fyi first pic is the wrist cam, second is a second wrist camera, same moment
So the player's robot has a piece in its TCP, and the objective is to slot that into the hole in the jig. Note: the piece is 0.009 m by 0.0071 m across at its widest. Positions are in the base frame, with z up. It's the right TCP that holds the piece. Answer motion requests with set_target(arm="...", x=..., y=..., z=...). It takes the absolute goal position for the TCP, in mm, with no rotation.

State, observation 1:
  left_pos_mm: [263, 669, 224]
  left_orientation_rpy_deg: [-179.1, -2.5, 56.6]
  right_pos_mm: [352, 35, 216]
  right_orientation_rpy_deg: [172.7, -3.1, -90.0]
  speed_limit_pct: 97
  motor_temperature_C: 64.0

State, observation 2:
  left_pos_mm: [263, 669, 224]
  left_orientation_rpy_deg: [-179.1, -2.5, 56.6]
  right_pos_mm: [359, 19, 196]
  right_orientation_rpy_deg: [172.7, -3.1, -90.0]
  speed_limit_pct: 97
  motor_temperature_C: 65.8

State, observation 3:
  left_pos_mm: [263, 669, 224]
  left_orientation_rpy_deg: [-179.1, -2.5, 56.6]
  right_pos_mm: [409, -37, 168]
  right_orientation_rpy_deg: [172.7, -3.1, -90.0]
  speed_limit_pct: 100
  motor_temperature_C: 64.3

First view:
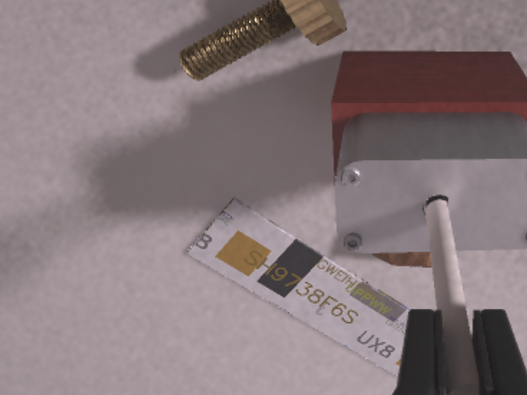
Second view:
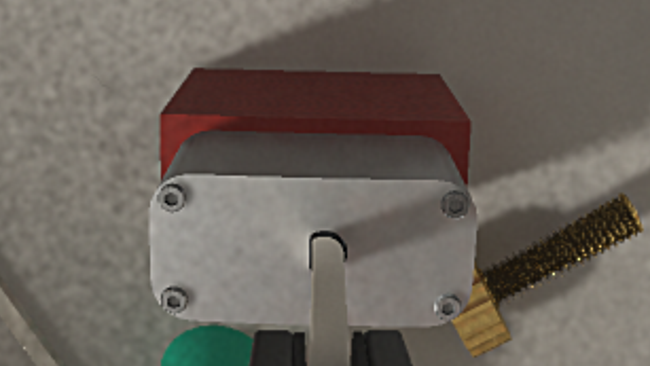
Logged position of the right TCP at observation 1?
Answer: [352, 35, 216]

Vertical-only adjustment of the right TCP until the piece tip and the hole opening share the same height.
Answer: set_target(arm="right", x=409, y=-37, z=166)
